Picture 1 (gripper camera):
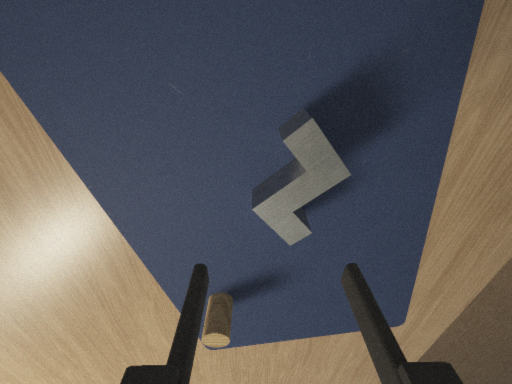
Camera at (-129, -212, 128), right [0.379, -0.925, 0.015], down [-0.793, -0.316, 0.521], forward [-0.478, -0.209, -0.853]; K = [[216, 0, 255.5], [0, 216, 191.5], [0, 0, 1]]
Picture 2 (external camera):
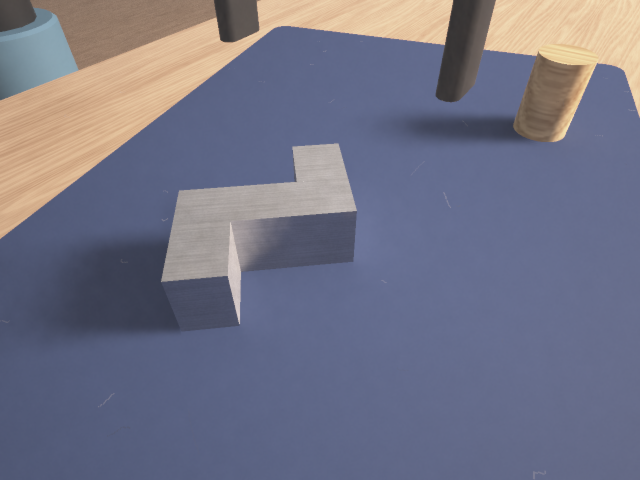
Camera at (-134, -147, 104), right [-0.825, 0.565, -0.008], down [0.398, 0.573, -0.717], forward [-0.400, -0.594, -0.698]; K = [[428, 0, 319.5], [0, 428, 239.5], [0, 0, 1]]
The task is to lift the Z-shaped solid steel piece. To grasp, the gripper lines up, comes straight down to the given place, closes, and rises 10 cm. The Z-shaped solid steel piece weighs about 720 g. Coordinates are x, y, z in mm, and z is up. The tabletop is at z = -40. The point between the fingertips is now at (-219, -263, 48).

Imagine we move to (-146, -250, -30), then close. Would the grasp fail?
Yes

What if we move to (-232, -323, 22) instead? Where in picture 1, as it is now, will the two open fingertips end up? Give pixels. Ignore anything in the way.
(287, 274) and (386, 273)

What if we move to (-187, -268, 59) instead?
(234, 253) and (399, 253)

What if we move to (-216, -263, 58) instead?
(206, 285) and (352, 284)

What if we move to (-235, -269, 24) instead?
(216, 261) and (324, 260)

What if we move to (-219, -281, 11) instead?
(241, 237) and (345, 237)

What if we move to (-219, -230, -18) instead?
(182, 193) and (278, 193)

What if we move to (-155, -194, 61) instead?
(37, 126) and (288, 129)
